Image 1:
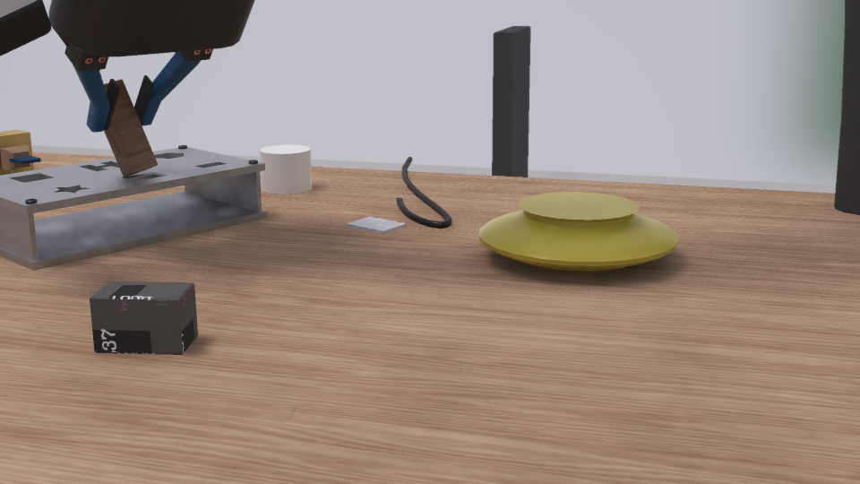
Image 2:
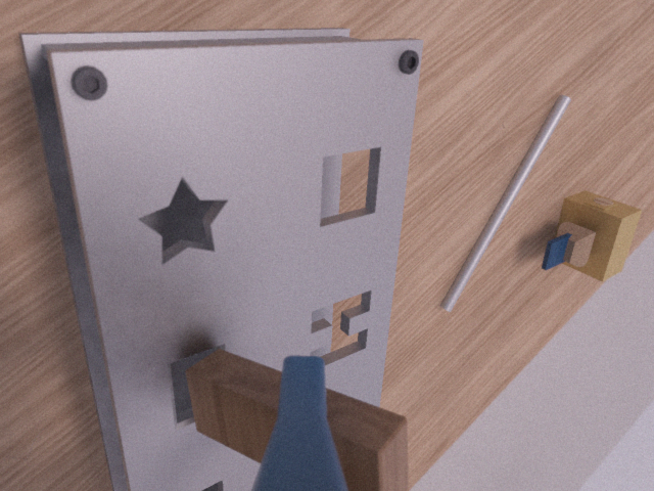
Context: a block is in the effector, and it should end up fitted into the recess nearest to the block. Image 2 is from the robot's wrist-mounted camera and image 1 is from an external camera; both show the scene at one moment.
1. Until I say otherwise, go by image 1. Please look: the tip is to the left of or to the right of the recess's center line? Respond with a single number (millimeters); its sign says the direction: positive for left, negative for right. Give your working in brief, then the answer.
Tip at (141, 171), recess at (144, 176)
Gap along the axis ≈ 3.4 mm
Pushed straight in, it lands at (141, 176)
Its miss has a component of 3.0 px left
Scale that way ≈ 1.64 px/mm
Offset = 3.0 / 1.64 = 1.8 mm
=> 1.8
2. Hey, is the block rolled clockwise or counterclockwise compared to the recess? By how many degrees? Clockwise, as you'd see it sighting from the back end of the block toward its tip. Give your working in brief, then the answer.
Across its tip, its midline runs from (128, 175) to (153, 167)
Matched to the recess, that would run from (128, 175) to (153, 167)
So it's rolled about 0°
=> 0°
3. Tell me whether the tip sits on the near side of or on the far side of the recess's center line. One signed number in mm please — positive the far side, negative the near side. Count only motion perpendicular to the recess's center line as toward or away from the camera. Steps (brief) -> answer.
Image 1: tip at (141, 171), recess at (144, 176)
Image 2: tip at (206, 388), recess at (199, 387)
Let g be the gap along the axis, d the offset away from image 1's camera, and s the offset to the right in image 1
s ≈ -1.8 mm
In image 1 it looks 3.3 mm out along the axis: 0.98 g + 0.2 d = 3.3
In image 2 it looks 1.2 mm across the axis (right is positive): 0.61 d - 0.79 s = 1.2
Solving: g = 3.4 mm, d = -0.4 mm
=> -0.4
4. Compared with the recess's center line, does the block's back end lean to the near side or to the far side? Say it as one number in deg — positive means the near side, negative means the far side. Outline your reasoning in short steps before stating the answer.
If it were straight, the block would be seen about 79° from end-on
It's seen about 91° from end-on
Its back end leans 91 - 79 = 12° to the far side, so its tip points to the near side
=> -12
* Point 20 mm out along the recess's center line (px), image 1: (142, 145)
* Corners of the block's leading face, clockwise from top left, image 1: (124, 177), (132, 174), (157, 165), (148, 168)
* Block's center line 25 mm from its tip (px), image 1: (125, 134)
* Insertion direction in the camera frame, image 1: [0.01, 0.96, 0.27]
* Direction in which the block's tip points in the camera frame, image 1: [0.36, 0.92, 0.13]
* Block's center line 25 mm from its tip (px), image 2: (277, 419)
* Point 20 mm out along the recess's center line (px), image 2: (232, 434)
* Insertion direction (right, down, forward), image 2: [-0.57, -0.39, 0.72]
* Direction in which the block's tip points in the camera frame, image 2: [-0.81, -0.14, 0.57]
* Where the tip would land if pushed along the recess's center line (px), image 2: (201, 381)
